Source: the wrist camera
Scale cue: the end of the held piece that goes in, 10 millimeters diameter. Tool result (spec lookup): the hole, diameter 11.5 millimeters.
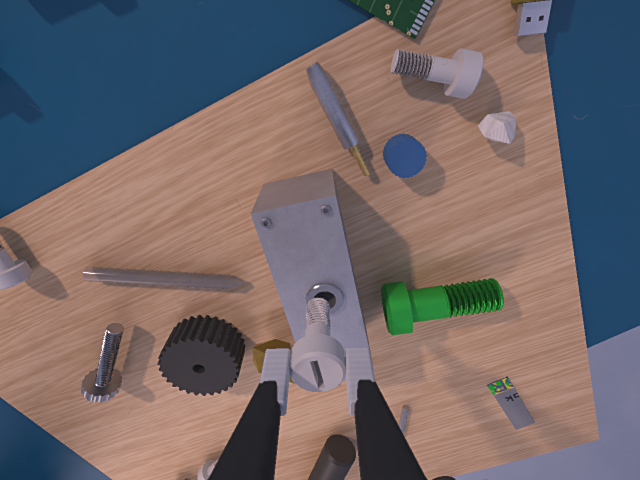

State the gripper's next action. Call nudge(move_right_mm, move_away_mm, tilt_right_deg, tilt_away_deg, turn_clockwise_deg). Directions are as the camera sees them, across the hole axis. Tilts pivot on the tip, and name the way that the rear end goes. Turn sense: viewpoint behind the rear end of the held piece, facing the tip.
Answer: nudge(3.0, 12.2, 0, 0, 0)

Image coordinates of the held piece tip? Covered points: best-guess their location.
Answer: (318, 306)

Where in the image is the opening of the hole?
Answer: (324, 300)

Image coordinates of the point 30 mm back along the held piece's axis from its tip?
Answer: (317, 360)

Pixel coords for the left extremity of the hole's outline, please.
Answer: (313, 301)

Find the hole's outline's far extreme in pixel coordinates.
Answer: (324, 310)

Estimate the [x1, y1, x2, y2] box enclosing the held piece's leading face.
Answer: [306, 297, 329, 315]

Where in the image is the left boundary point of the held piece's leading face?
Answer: (306, 306)

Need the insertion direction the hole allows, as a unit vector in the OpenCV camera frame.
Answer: [-0.01, -0.48, 0.88]

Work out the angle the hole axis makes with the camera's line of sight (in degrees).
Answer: 37°

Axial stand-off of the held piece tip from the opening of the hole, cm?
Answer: 2.0 cm

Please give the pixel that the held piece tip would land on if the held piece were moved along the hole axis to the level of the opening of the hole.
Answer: (318, 280)

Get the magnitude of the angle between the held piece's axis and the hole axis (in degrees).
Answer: 0°
